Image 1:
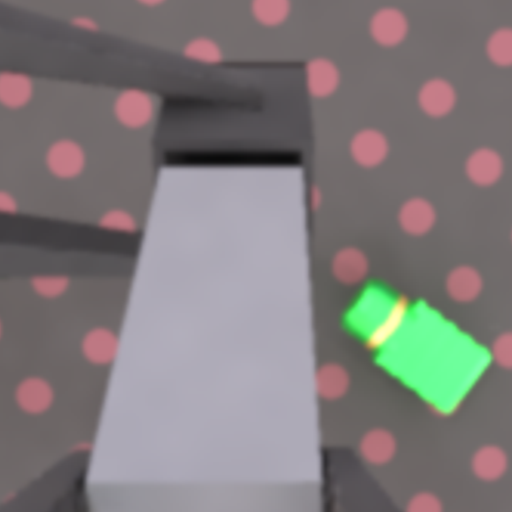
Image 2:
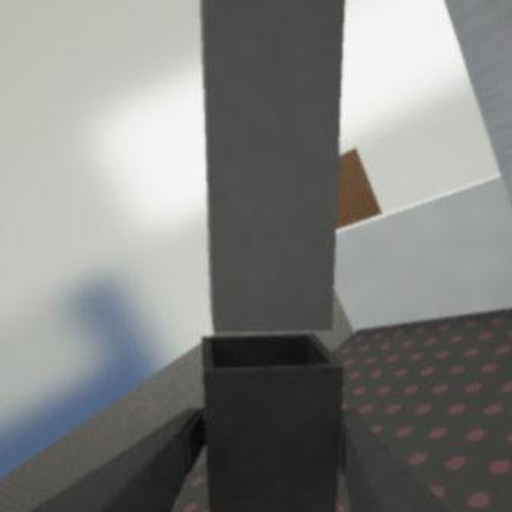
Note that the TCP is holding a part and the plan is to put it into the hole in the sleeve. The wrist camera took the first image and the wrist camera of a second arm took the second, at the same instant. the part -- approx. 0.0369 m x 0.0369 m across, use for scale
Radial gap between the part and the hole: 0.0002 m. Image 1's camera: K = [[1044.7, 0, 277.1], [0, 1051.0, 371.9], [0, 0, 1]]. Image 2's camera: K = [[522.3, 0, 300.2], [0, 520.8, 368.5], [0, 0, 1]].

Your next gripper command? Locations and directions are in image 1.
It's lined up and straight, so push it straight in.
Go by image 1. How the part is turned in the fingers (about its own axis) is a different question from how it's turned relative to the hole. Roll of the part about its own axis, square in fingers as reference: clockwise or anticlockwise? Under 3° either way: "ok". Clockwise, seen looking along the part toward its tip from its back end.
ok
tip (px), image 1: [233, 232]
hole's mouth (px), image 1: [234, 215]
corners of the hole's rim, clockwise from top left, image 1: [163, 151], [302, 150], [300, 275], [171, 275]
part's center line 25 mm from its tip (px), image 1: [229, 275]
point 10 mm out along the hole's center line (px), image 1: [233, 230]
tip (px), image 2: [266, 318]
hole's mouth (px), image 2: [266, 350]
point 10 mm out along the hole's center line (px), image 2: [266, 322]
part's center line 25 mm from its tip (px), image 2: [266, 243]
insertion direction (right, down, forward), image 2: [-0.02, 0.95, 0.31]
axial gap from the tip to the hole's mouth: 11.2 mm
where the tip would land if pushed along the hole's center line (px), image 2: [266, 350]
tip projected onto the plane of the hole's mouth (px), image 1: [234, 215]
